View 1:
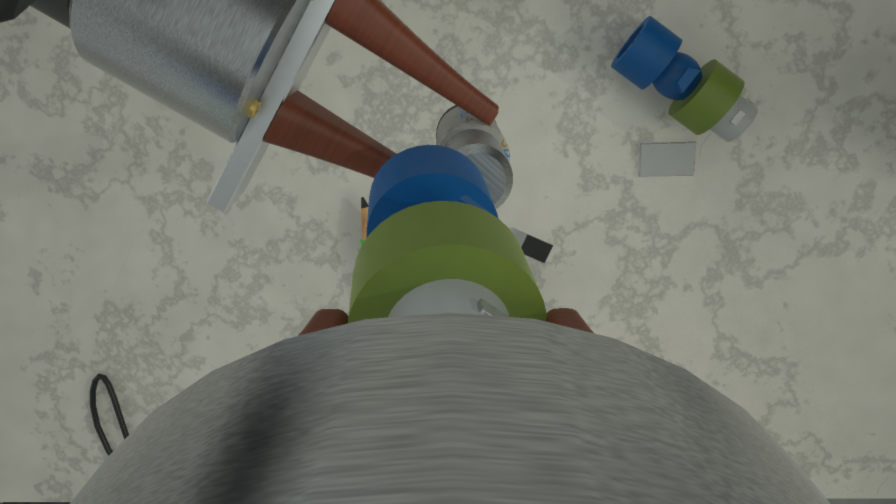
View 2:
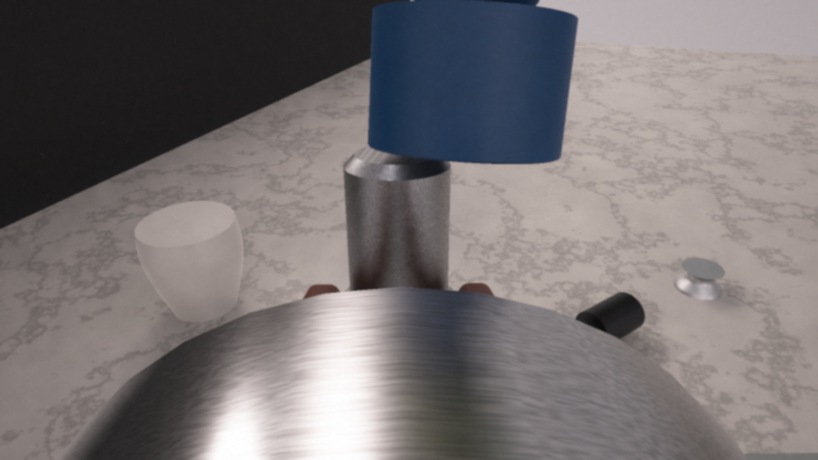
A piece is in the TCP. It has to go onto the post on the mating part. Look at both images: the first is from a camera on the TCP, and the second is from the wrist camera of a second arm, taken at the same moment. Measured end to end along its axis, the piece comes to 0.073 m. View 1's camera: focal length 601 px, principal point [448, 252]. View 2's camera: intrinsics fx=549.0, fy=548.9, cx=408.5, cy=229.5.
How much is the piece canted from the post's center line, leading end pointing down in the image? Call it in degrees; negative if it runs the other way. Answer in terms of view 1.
-7

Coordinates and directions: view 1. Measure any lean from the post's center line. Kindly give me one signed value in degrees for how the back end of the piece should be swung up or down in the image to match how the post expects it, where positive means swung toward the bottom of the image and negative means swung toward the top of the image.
-7°

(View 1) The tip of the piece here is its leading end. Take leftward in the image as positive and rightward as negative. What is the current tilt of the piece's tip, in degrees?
5°

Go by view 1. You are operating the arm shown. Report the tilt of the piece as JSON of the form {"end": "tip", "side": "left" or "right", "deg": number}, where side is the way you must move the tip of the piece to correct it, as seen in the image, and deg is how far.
{"end": "tip", "side": "right", "deg": 5}

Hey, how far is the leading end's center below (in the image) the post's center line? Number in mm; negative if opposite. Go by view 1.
+4.6

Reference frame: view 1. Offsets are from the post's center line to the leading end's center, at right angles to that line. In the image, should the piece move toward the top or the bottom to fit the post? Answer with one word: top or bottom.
top

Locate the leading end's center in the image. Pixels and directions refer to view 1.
[428, 201]

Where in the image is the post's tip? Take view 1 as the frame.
[477, 181]

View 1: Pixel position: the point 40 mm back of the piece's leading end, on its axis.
[440, 281]

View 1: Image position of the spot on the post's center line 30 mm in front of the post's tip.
[484, 215]

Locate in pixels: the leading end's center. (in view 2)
[462, 150]

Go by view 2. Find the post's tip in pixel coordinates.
[396, 153]

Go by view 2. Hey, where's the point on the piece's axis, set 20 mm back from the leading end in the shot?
[473, 16]

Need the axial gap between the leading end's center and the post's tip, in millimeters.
2.4 mm

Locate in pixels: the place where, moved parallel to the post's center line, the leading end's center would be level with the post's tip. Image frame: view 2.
[462, 165]

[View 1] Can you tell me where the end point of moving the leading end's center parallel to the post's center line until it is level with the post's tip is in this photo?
[429, 199]

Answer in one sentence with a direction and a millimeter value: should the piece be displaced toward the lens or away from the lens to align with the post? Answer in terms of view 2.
It should be displaced 7.4 mm away from the lens.

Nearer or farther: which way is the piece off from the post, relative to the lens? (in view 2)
Nearer

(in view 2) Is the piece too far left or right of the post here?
right
